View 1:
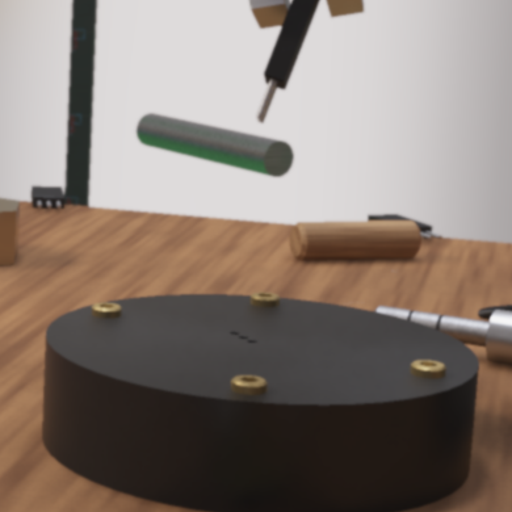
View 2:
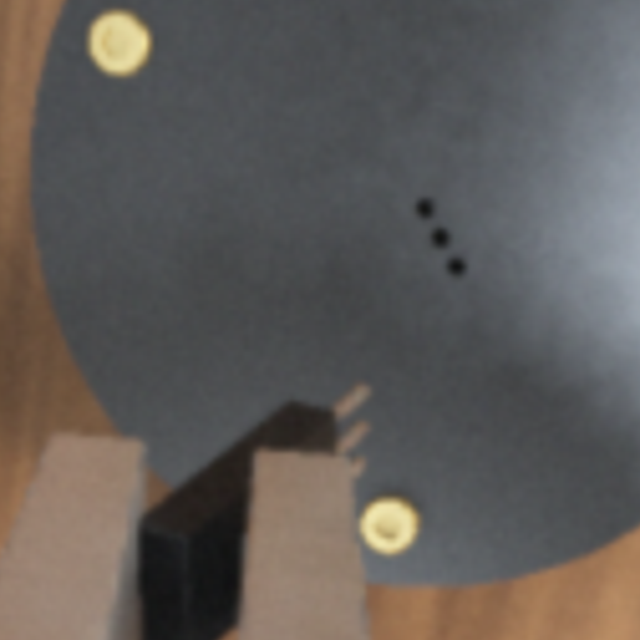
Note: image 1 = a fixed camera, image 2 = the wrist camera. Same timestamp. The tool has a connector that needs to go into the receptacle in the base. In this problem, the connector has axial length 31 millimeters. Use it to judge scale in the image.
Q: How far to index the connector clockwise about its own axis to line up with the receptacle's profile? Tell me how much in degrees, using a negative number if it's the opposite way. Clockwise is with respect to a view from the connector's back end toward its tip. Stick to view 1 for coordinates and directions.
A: -37
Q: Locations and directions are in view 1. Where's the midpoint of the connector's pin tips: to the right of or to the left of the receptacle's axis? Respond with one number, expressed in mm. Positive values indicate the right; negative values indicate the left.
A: 0.6
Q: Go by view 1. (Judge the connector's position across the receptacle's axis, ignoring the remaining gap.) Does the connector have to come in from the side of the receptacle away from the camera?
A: Yes
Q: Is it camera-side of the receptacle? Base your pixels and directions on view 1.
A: No.
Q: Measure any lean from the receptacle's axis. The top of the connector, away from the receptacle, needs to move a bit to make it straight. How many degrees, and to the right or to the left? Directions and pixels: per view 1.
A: 18° to the left
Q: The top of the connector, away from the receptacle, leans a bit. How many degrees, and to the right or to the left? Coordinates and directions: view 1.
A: 18° to the right
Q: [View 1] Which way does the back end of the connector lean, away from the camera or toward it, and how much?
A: Away from the camera, 14 degrees.
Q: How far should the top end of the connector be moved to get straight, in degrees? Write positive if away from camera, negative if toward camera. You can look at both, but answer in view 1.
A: -14°
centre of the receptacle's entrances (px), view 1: (243, 337)
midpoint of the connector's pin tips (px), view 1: (259, 120)
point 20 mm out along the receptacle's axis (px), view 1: (249, 242)
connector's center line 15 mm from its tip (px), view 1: (285, 52)
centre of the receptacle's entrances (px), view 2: (440, 237)
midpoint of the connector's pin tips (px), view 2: (360, 427)
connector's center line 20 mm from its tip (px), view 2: (241, 529)
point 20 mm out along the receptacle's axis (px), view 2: (413, 260)
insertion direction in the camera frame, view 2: [0.18, -0.32, 0.93]
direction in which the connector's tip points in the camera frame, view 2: [0.47, -0.49, 0.73]
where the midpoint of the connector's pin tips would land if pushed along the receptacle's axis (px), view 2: (430, 344)
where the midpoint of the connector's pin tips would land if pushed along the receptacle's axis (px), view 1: (247, 324)
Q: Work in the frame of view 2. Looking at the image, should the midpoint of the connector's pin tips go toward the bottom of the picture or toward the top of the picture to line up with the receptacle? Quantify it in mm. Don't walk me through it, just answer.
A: 11.4 mm up
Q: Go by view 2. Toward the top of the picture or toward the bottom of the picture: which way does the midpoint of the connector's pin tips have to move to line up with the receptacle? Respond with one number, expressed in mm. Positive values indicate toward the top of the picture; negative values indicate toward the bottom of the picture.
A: 11.4
